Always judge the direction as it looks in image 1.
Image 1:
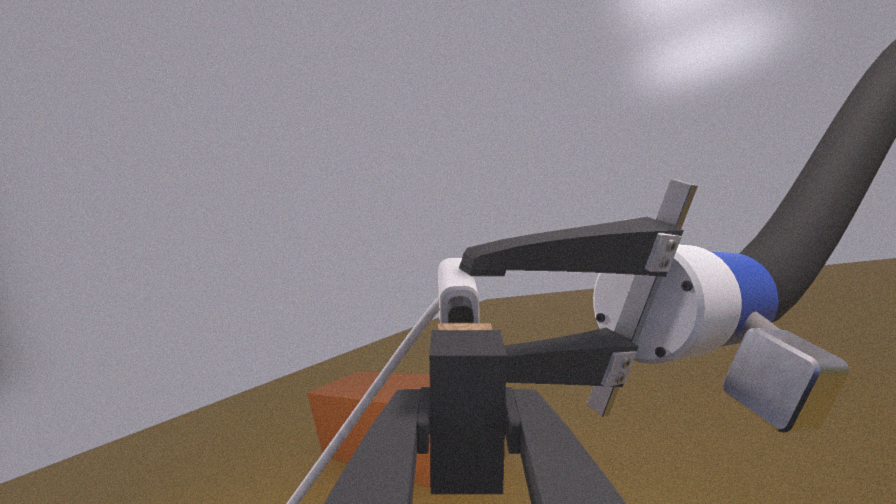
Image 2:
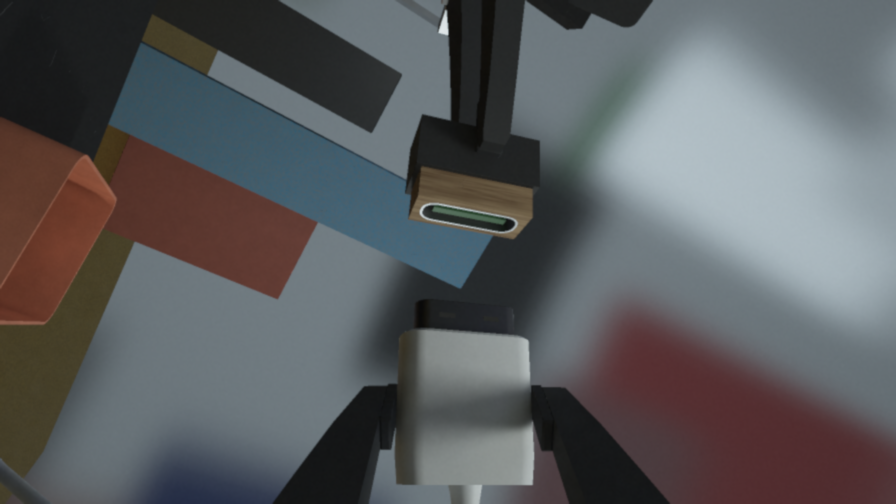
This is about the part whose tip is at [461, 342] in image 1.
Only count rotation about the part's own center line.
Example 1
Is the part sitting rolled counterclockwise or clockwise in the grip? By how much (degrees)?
17° counterclockwise
